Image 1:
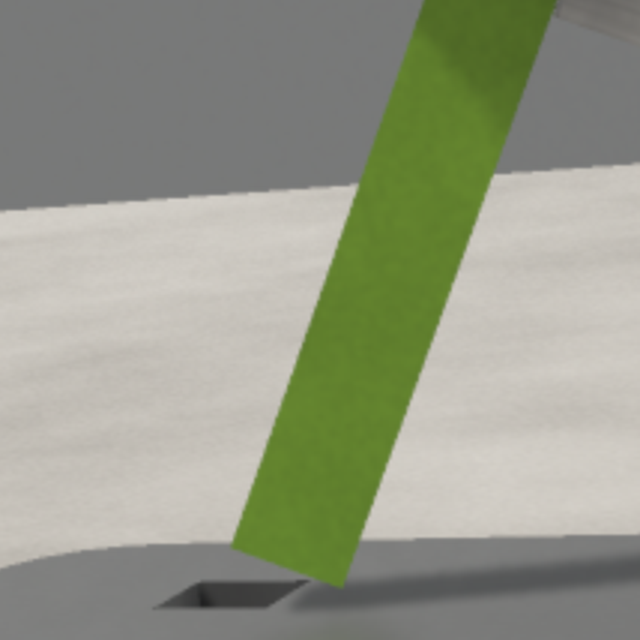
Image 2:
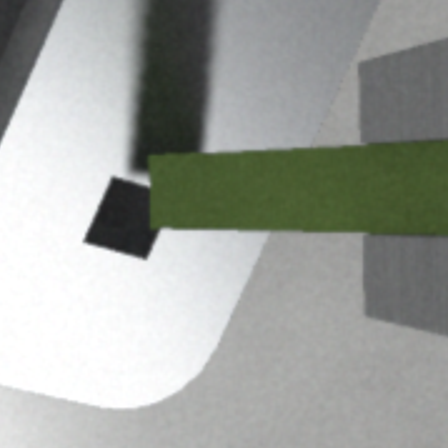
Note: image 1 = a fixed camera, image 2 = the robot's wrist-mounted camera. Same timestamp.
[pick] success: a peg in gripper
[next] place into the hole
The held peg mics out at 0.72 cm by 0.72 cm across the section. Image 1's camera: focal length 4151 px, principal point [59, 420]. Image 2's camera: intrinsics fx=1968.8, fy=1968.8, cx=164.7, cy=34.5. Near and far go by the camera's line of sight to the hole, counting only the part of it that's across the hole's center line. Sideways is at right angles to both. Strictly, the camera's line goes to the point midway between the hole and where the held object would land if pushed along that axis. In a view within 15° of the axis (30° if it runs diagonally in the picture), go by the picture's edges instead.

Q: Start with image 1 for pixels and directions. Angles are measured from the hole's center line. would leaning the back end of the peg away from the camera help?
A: yes
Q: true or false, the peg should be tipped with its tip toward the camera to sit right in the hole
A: true
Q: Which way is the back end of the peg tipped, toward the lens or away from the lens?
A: Toward the lens
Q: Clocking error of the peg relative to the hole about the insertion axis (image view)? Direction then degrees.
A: CCW 15 deg
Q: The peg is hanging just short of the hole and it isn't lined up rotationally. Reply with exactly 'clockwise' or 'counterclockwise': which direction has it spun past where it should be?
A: counterclockwise
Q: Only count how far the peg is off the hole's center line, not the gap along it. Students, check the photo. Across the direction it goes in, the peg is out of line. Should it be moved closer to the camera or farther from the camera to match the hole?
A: Farther
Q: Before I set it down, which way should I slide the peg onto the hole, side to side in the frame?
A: Left
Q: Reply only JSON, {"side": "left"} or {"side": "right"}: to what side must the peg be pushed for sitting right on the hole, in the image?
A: {"side": "left"}
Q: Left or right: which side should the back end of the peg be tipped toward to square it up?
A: Left
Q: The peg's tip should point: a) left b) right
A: b
